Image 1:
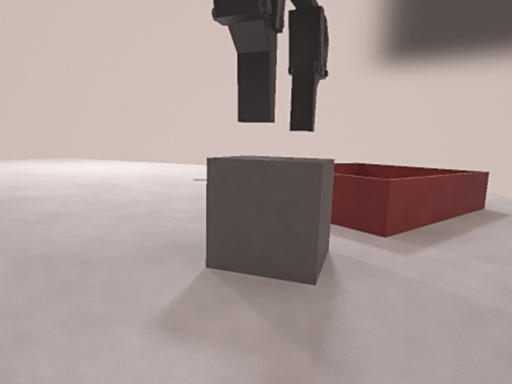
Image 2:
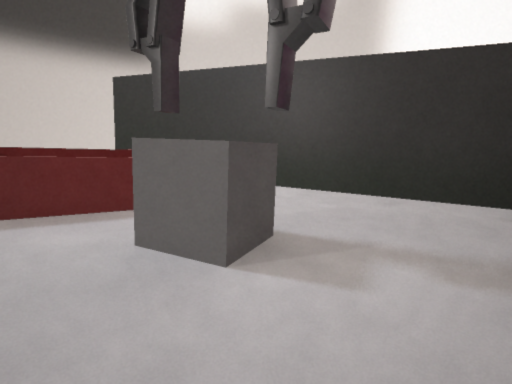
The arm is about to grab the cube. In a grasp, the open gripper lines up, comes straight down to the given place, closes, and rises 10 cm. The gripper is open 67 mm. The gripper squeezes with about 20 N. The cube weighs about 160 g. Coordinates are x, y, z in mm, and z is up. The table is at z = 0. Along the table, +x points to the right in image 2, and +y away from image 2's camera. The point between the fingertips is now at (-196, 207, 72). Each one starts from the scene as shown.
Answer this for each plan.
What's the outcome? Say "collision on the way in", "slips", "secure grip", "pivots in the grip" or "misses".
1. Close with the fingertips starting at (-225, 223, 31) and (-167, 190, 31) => secure grip
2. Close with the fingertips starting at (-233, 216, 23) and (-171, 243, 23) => slips
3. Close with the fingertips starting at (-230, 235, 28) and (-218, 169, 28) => slips
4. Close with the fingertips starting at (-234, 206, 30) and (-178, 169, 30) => secure grip
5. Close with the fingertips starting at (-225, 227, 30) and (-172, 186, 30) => secure grip
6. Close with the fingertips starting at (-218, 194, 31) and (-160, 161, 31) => collision on the way in
